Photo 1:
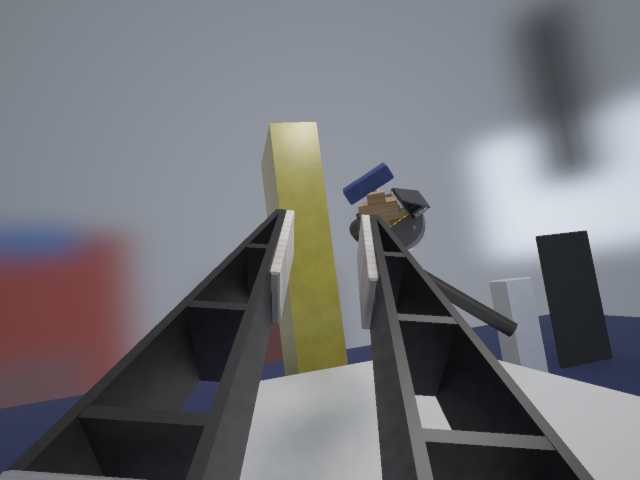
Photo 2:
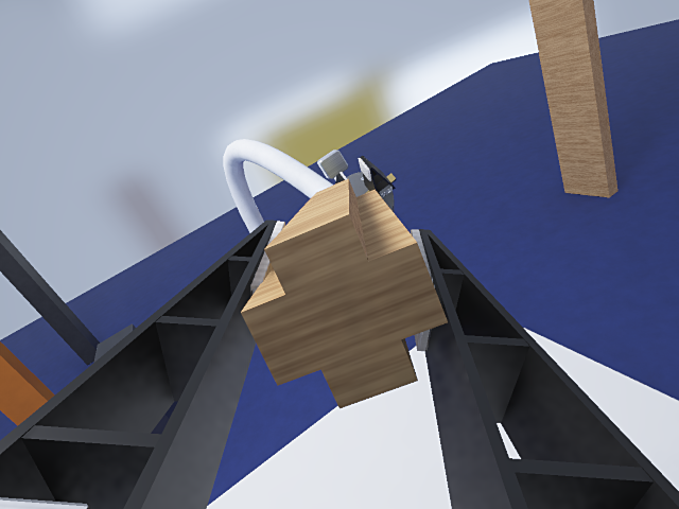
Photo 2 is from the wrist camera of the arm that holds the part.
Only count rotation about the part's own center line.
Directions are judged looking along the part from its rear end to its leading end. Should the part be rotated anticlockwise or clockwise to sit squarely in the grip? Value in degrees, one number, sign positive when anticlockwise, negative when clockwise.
-26

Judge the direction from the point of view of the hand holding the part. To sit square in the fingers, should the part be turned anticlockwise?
No

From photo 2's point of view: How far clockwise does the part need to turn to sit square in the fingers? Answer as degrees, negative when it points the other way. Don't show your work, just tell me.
26

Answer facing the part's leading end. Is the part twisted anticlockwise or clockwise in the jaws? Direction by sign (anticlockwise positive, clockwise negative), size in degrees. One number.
-26
